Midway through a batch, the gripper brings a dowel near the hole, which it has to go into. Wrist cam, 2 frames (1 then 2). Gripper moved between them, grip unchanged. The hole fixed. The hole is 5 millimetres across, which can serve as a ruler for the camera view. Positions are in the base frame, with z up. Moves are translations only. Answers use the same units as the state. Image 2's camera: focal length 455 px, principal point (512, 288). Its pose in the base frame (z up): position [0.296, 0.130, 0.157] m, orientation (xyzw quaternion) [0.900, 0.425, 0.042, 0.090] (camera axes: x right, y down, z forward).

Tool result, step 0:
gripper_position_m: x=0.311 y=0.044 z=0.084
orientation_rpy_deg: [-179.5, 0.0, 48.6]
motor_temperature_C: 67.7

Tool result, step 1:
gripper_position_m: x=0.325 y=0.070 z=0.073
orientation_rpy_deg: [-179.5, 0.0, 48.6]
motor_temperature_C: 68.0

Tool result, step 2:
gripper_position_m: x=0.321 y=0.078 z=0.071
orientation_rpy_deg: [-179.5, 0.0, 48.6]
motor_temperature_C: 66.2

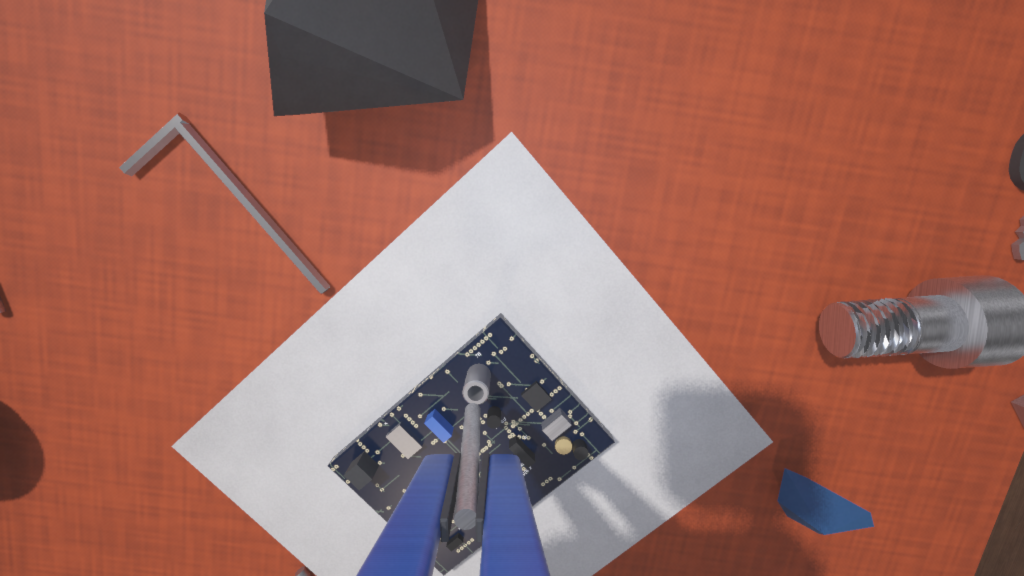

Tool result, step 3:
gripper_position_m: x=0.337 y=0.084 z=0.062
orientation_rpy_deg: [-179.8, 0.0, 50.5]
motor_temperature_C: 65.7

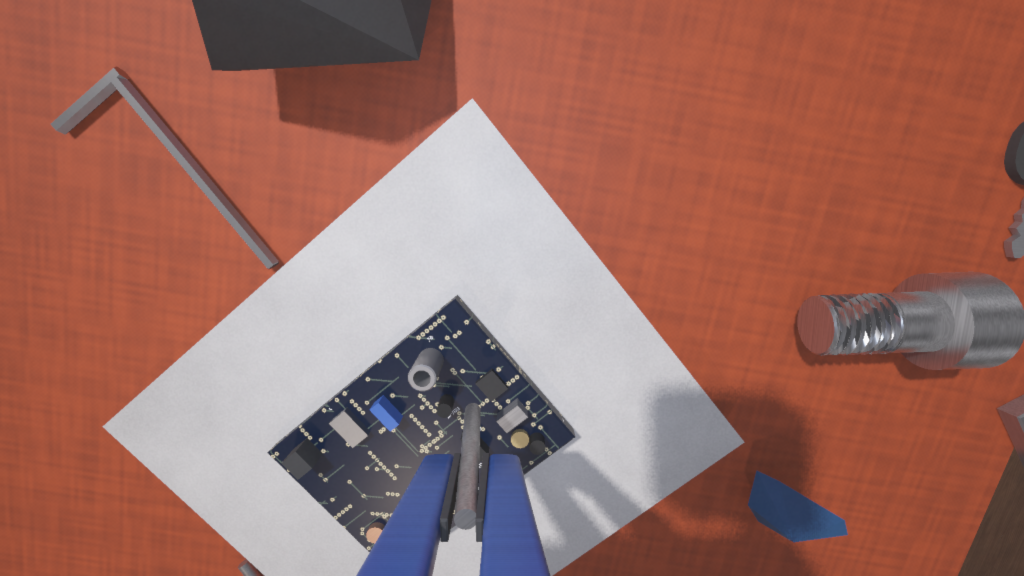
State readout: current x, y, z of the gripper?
x=0.337 y=0.084 z=0.062
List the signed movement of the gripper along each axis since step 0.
x=0.026 y=0.040 z=-0.022
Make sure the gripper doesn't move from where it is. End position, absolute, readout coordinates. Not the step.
x=0.337 y=0.084 z=0.062
